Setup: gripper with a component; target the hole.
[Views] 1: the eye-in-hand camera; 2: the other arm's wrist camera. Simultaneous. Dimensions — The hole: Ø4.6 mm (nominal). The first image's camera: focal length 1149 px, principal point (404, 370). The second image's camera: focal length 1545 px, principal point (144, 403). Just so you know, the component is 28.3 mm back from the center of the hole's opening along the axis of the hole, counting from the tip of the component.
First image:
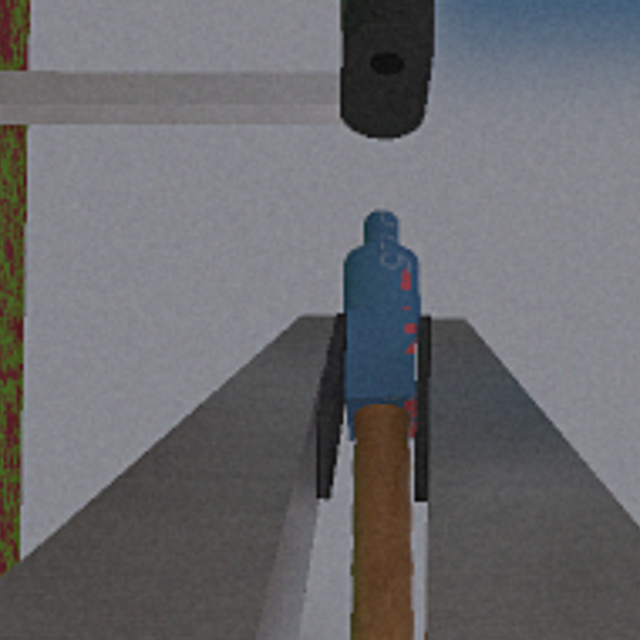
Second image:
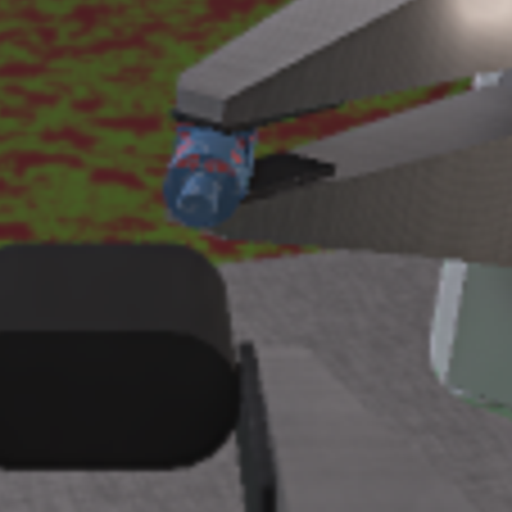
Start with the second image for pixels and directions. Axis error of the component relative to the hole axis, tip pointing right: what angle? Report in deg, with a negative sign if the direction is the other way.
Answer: -8.2

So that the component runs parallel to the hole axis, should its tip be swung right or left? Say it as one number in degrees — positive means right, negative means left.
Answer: 8.2

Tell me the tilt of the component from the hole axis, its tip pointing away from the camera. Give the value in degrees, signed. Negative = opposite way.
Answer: 1.3

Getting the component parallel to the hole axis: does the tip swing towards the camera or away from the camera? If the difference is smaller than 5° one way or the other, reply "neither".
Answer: neither
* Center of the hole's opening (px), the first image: (386, 63)
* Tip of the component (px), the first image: (381, 221)
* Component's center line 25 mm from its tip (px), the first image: (381, 399)
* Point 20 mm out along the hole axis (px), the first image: (381, 188)
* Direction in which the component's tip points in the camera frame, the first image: [-0.01, -0.83, 0.55]
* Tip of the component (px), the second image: (194, 210)
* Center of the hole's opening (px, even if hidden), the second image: (145, 304)
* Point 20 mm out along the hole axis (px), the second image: (145, 235)
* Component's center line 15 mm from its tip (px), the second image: (209, 168)
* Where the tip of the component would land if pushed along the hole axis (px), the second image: (204, 303)
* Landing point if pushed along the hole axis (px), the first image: (389, 36)
